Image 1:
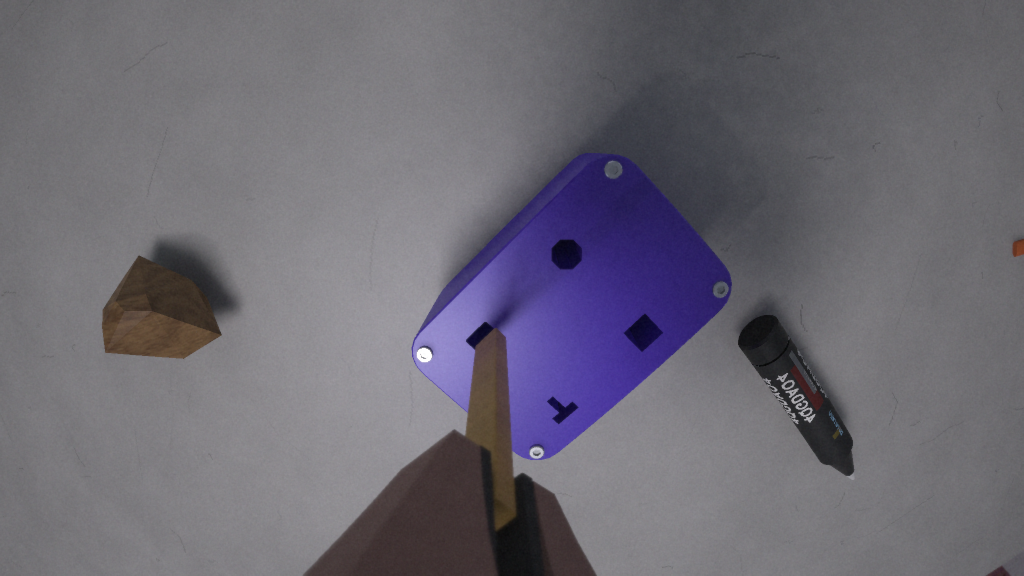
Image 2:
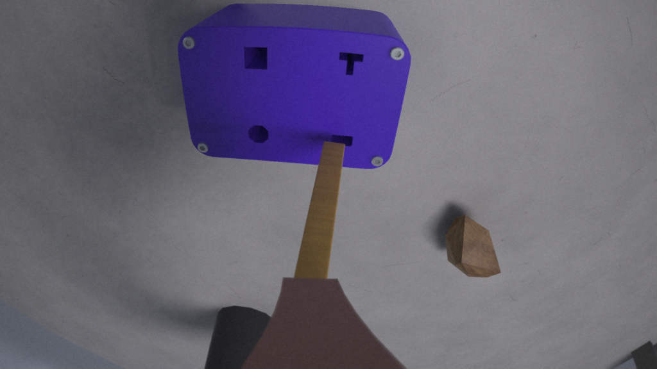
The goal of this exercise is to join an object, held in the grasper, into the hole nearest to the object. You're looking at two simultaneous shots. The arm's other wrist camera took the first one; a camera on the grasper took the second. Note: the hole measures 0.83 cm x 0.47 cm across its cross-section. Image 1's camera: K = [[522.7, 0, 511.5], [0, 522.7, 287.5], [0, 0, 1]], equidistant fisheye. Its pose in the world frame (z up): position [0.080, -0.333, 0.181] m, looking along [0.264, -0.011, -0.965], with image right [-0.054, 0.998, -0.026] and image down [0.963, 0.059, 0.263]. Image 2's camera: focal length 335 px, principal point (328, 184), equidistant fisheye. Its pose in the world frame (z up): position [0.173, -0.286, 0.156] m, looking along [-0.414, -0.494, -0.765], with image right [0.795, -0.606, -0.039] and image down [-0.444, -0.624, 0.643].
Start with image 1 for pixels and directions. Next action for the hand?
Swing the object's rear end 2.4° left and 3.2° to the far side, pivoting on its leading end. Shift the object 2.9 mm left and 1.7 mm to the far side. Then push it straight in.
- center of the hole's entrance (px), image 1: (481, 336)
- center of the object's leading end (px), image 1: (490, 342)
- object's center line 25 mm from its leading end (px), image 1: (489, 379)
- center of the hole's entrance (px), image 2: (341, 140)
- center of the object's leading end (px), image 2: (333, 147)
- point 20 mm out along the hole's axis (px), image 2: (341, 172)
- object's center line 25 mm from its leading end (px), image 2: (326, 191)
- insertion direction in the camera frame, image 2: [0.04, -0.64, 0.76]
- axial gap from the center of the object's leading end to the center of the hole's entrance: 7.3 mm
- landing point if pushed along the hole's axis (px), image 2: (334, 136)
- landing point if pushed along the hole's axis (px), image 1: (492, 332)

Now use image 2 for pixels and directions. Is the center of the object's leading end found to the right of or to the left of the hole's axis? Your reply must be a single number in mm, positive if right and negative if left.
-2.9

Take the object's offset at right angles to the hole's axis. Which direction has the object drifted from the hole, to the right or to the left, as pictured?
It has drifted to the left.
